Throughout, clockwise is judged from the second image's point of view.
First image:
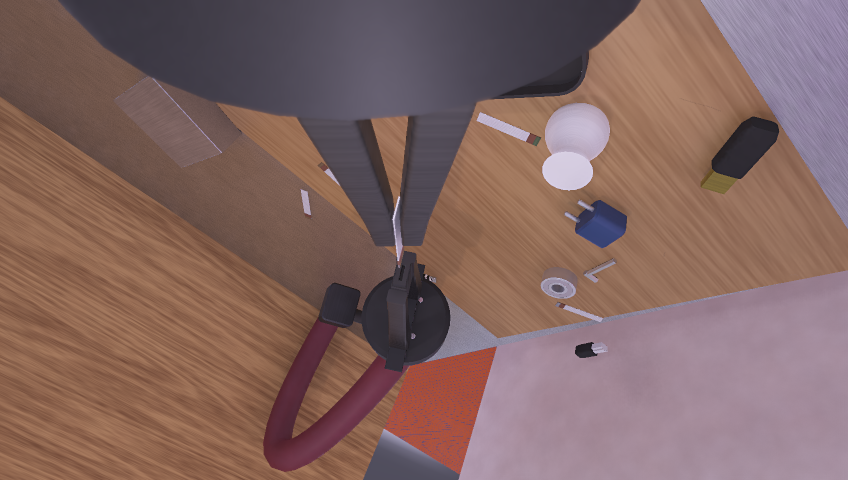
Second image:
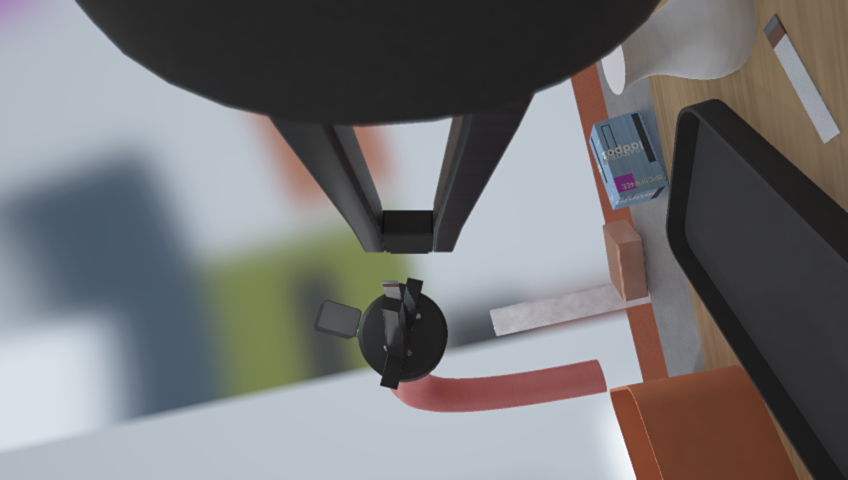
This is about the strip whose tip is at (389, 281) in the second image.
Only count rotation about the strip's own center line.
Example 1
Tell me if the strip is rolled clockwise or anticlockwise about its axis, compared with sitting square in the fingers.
Anticlockwise
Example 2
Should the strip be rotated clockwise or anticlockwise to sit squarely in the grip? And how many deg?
13 deg clockwise
